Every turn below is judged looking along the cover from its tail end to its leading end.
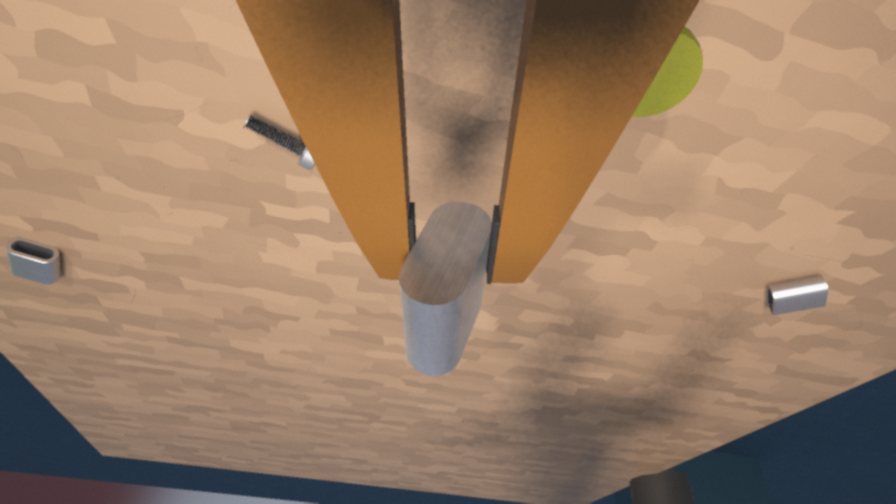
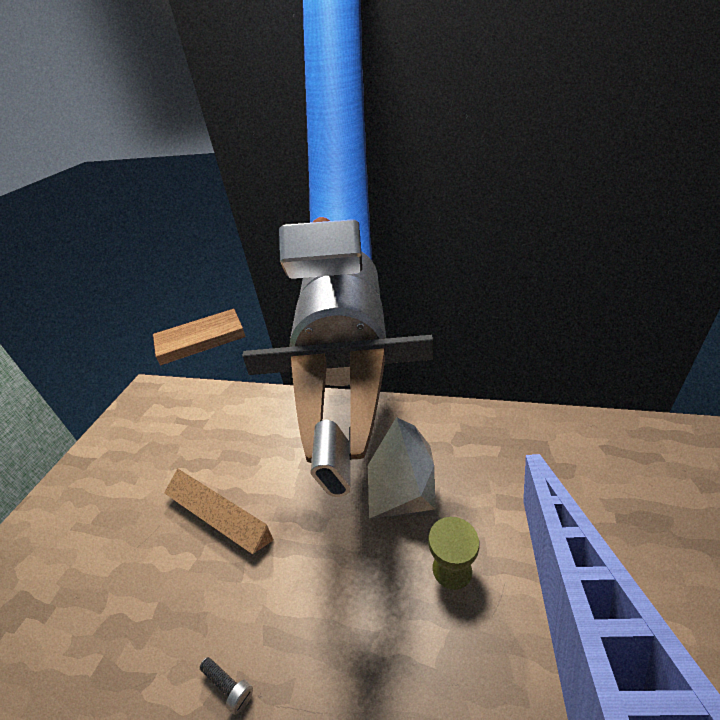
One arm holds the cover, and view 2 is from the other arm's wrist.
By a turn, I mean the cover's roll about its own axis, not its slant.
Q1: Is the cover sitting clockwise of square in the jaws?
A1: yes
